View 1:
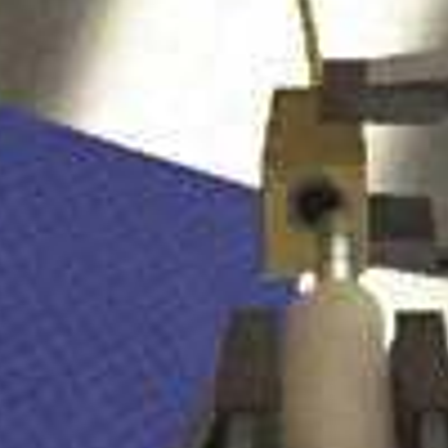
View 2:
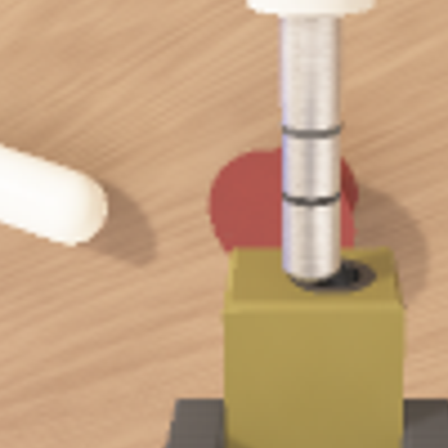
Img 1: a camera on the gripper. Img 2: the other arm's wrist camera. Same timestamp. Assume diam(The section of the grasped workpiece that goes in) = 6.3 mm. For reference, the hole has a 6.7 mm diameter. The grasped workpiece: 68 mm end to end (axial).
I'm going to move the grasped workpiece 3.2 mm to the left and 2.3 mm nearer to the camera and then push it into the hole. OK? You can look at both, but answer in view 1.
Yes. It's already straight, so go ahead.
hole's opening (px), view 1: (316, 206)
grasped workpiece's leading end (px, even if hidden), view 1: (337, 225)
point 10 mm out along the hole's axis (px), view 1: (315, 234)
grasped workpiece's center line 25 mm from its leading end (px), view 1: (337, 304)
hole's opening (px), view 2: (332, 275)
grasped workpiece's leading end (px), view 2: (311, 273)
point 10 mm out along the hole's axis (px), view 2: (332, 192)
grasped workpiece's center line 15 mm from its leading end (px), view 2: (311, 143)
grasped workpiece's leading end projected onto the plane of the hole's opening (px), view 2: (311, 287)
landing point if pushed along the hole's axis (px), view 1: (337, 220)
